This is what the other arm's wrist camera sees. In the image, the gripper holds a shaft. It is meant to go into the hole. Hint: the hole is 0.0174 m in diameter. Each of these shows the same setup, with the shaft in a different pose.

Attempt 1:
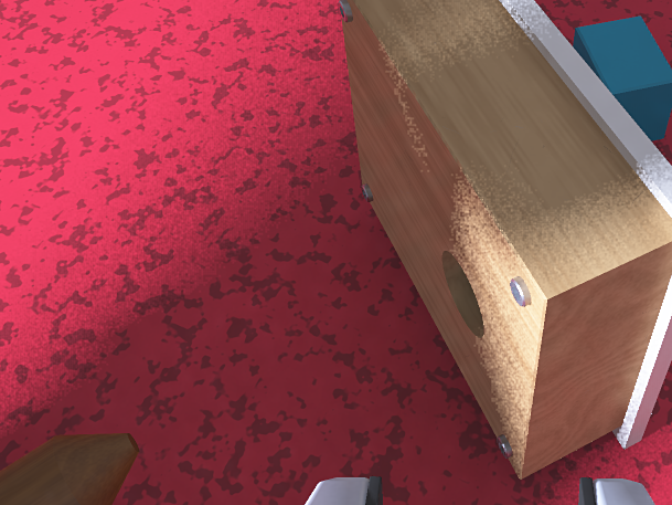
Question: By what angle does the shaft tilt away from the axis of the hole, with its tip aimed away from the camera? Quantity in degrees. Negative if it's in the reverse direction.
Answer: -5

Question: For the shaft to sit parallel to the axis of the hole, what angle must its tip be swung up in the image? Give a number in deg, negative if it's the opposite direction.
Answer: -10

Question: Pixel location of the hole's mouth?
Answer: (462, 294)

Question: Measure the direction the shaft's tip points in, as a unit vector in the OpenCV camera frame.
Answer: [0.82, -0.50, 0.28]

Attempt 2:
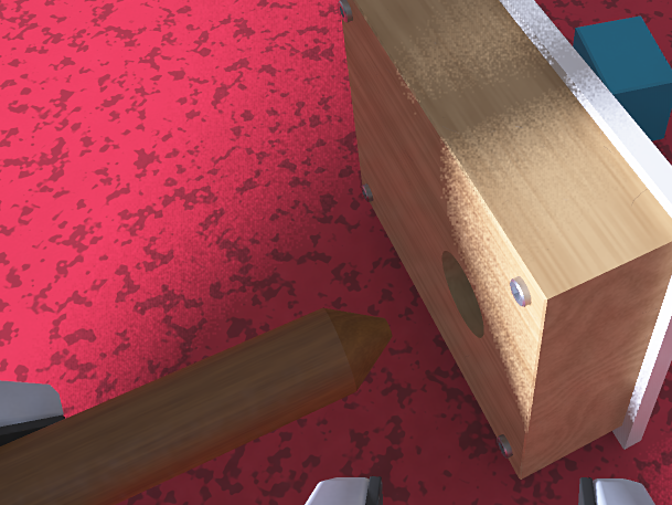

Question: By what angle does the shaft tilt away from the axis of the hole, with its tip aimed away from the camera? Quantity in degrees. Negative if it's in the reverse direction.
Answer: 0

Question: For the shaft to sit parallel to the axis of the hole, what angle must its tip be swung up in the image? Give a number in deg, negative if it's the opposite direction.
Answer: 0

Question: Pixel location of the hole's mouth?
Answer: (462, 294)

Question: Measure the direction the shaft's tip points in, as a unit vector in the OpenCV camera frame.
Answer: [0.88, -0.33, 0.33]

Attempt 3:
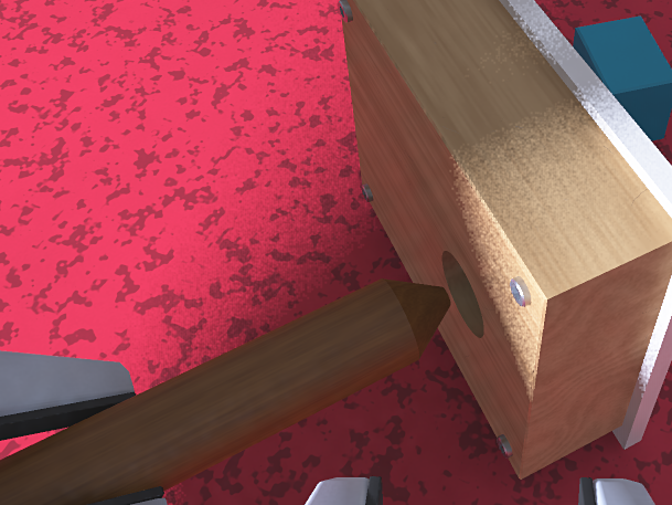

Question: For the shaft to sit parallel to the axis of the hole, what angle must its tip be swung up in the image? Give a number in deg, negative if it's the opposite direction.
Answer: -2

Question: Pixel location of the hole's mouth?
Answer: (462, 294)

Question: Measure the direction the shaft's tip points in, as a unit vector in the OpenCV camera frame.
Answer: [0.87, -0.37, 0.33]

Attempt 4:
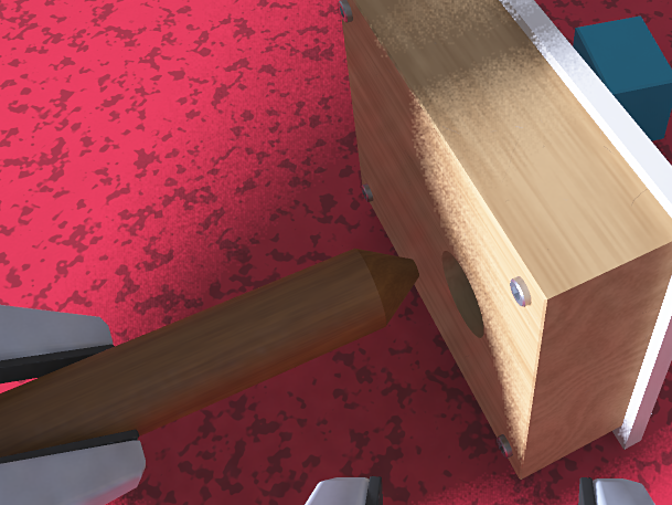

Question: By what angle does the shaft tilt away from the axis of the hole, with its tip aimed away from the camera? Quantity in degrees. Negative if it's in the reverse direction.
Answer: 0

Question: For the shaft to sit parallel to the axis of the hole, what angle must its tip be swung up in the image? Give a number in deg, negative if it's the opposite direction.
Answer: 0

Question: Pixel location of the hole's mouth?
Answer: (462, 294)

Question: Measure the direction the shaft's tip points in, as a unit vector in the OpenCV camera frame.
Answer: [0.89, -0.33, 0.32]

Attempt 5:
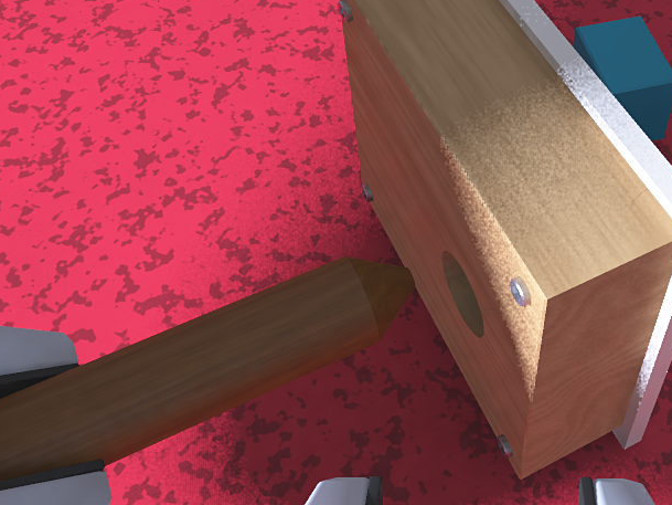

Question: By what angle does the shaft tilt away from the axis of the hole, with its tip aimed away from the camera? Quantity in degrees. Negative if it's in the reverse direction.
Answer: 0

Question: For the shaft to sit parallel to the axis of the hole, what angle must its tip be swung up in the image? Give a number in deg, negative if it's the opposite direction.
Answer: 0

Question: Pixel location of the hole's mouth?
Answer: (462, 294)

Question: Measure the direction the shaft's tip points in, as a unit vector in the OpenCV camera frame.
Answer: [0.88, -0.33, 0.33]

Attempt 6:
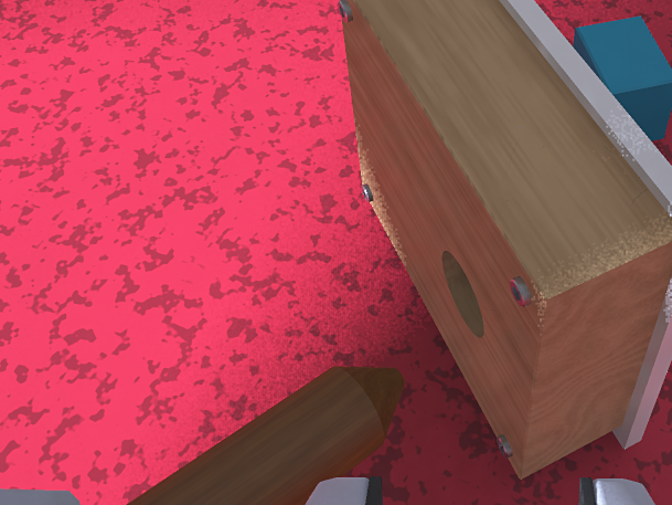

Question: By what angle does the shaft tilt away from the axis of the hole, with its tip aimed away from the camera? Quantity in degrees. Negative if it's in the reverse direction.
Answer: 15

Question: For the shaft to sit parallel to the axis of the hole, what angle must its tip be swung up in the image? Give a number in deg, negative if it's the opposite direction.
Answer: -9

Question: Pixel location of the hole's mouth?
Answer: (462, 294)

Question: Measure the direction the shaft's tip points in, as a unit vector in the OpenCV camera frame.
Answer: [0.72, -0.38, 0.58]
